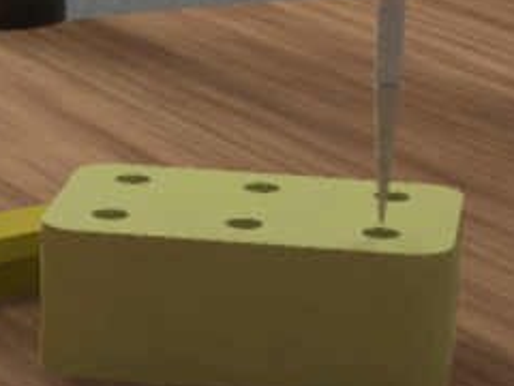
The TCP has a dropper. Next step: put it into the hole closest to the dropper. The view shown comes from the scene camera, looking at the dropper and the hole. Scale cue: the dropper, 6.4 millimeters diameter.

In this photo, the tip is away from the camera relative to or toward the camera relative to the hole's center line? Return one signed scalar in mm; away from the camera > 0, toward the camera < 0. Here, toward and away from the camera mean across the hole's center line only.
-0.7
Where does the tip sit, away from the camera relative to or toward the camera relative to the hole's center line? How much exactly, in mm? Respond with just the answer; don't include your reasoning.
0.7 mm toward
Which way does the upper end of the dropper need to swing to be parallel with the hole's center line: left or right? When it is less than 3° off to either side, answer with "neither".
neither
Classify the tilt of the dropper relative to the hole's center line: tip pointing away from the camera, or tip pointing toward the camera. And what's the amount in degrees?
0°
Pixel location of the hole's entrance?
(381, 233)
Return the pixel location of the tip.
(381, 223)
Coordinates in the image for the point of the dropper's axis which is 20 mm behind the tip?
(385, 139)
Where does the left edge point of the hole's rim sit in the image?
(362, 232)
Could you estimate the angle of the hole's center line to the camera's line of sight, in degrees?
74
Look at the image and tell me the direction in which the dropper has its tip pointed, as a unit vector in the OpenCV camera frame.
[-0.01, 0.97, 0.25]
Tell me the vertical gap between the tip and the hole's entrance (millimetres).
2.6
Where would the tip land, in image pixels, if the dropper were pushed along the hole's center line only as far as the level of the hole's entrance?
(380, 234)
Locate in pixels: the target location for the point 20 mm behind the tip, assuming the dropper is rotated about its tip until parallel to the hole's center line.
(385, 139)
